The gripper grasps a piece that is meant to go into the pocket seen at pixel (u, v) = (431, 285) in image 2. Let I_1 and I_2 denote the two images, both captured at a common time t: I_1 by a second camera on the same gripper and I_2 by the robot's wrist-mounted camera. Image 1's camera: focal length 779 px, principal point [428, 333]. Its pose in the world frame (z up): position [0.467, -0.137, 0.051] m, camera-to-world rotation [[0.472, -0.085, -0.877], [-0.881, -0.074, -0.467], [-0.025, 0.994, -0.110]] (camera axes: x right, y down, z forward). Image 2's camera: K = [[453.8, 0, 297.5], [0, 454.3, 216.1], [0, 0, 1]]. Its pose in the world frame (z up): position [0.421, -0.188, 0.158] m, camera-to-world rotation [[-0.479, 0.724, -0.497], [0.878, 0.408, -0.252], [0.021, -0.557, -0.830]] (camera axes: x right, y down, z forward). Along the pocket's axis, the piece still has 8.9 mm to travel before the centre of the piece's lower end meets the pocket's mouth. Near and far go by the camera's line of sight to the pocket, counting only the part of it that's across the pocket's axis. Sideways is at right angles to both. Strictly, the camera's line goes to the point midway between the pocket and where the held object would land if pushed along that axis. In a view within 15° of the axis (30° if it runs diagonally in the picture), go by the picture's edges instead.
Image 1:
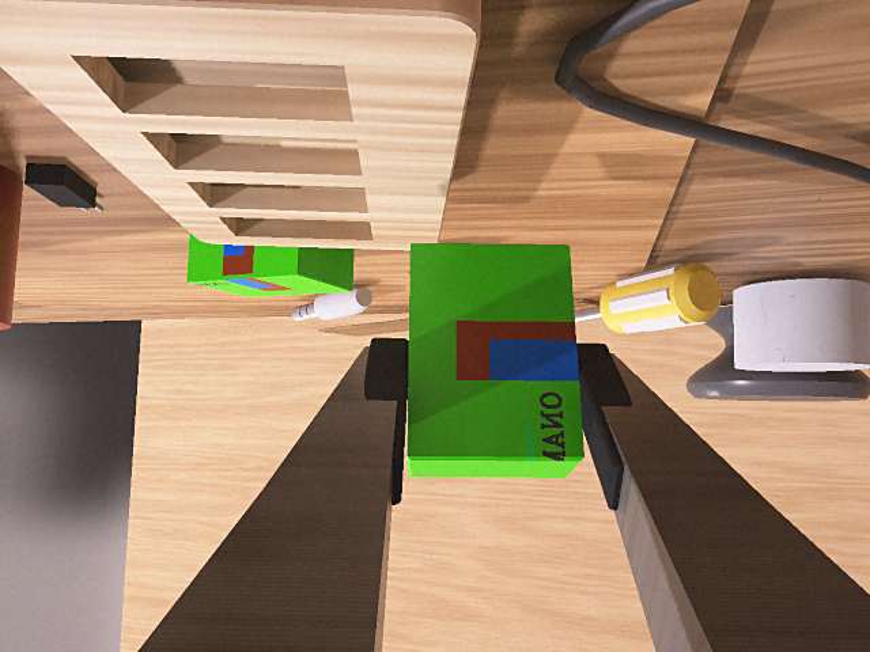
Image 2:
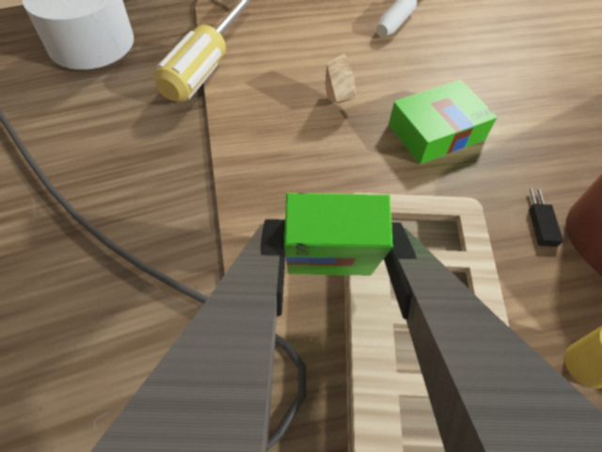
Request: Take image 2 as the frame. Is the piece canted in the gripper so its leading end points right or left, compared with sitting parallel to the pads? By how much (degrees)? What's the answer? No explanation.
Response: right, 1°
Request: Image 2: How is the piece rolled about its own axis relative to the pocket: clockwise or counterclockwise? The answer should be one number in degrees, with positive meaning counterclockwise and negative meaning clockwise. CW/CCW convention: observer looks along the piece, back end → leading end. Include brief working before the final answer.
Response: Across its leading end, its midline runs from [289, 253] to [368, 255]
Matched to the pocket, that would run from [289, 252] to [368, 255]
So it's rolled about 1° counterclockwise
So: +1
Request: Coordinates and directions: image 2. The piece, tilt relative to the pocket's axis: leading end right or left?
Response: left
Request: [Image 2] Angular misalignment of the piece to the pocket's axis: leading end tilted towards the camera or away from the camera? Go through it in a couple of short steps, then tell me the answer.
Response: Leading end at [329, 254]
30 mm back along its center line: [335, 228]
If it were straight, that would be at [337, 203]
The difference has a component of 22.1 px towards the camera
At about 2.95 px/mm, that's 22.1 / 2.95 = 7.5 mm
Its back end leans asin(7.5 / 30) = 14° that way, so its leading end points away from the camera
So: away
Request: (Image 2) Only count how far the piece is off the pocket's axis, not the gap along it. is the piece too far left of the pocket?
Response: yes
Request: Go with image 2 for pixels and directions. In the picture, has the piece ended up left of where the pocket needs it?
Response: Yes
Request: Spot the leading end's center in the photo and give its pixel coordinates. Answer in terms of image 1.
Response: [486, 261]
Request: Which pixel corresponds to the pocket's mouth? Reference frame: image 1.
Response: [282, 198]
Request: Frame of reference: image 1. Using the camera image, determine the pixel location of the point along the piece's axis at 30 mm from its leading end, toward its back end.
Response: [490, 419]
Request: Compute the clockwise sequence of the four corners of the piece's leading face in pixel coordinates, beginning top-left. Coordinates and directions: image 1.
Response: [413, 242], [566, 244], [553, 277], [413, 276]
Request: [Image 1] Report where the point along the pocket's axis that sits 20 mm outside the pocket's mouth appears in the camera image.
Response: [277, 310]
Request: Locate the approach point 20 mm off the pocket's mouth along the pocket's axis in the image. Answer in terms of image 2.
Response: [448, 258]
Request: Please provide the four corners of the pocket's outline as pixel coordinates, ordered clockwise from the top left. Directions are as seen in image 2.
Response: [388, 263], [469, 267], [478, 309], [391, 305]
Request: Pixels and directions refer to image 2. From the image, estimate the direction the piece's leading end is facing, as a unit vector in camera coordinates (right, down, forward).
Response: [0.00, 0.32, 0.95]
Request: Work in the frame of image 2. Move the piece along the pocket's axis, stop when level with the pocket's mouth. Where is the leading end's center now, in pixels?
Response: [327, 266]
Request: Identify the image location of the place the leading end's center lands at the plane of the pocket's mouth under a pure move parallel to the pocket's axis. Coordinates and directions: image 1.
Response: [487, 213]
